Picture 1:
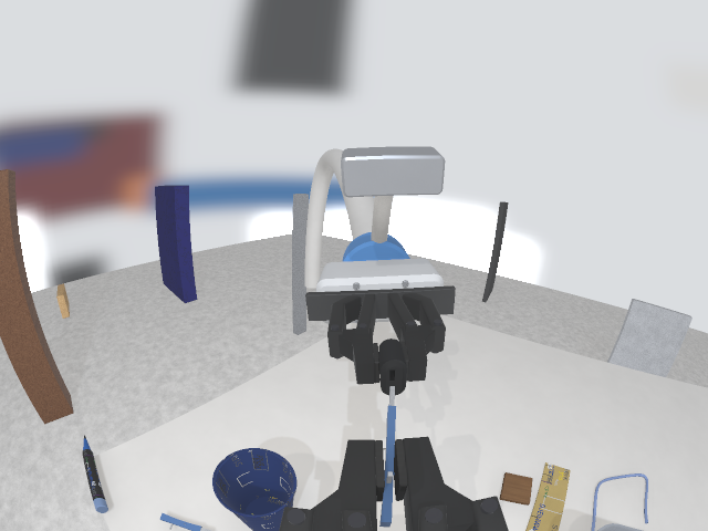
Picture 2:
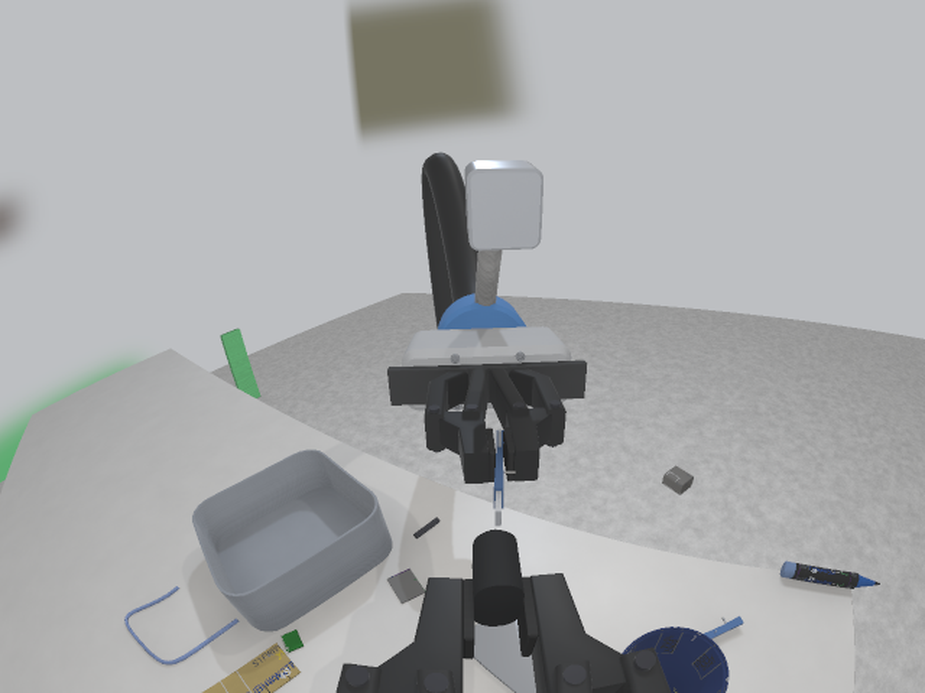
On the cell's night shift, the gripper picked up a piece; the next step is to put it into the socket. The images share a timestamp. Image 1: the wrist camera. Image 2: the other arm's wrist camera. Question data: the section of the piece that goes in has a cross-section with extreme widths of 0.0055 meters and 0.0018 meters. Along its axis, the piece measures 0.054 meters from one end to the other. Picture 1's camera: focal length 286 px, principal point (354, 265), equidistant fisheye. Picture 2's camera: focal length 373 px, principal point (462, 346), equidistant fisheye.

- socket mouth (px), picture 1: (392, 375)
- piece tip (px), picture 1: (392, 390)
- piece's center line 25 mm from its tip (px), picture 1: (390, 445)
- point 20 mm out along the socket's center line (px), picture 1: (397, 409)
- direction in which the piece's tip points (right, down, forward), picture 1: [0.11, -0.45, 0.89]
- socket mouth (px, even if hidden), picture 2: (497, 540)
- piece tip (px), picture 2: (498, 519)
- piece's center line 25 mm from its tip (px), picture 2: (499, 474)
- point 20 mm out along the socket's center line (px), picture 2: (492, 490)
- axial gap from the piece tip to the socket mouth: 8.5 mm
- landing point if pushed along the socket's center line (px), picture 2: (500, 542)
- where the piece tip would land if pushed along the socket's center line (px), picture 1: (390, 376)
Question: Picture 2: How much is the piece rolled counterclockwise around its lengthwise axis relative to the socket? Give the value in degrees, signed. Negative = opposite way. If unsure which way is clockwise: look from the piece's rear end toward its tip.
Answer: -2
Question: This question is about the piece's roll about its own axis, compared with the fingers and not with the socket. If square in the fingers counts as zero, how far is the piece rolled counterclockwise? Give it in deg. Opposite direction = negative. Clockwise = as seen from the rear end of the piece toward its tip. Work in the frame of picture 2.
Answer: 0
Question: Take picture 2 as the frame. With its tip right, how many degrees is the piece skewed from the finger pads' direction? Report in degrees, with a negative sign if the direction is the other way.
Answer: -5
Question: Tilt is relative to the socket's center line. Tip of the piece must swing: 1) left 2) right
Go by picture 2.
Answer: 2
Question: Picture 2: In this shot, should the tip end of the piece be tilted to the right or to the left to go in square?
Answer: It should be tilted to the right.
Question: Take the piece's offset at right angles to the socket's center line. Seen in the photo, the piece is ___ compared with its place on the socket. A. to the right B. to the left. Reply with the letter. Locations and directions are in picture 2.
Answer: A
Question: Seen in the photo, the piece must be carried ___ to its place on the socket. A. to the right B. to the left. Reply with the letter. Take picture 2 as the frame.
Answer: B
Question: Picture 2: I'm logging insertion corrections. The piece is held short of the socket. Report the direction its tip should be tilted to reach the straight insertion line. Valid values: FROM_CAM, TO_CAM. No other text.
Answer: FROM_CAM
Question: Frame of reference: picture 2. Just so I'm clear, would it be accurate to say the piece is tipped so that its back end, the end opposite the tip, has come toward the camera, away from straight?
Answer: No
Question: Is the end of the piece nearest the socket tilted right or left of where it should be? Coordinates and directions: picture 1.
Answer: right
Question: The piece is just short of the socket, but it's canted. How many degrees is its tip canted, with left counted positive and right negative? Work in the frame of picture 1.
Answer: -7°
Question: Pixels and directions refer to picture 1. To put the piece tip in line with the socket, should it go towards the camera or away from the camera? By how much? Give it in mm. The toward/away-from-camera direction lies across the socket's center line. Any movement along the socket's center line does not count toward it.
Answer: 0.4 mm towards
